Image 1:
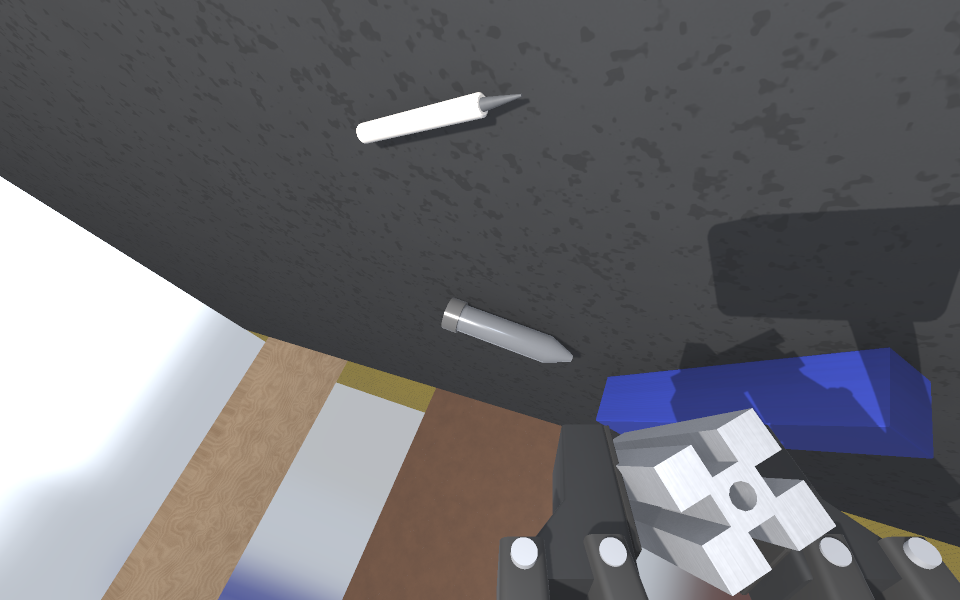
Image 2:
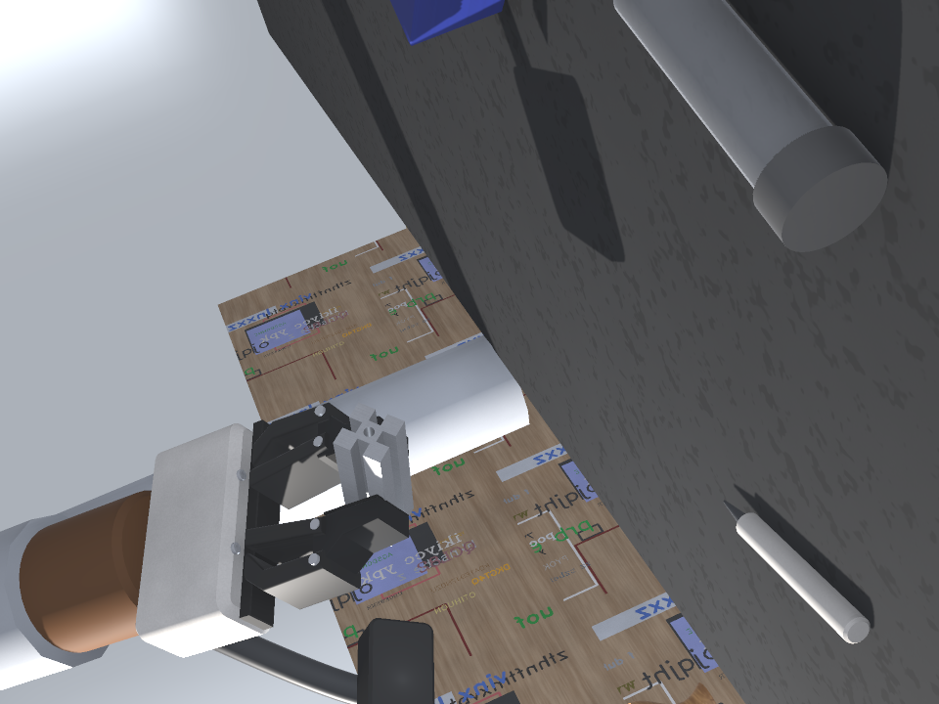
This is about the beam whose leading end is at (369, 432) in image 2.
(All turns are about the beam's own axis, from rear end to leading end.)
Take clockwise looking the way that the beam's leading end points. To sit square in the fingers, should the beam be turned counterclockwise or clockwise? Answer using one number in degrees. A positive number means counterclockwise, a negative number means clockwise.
-28
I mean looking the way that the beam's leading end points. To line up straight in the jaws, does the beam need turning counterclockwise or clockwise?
clockwise
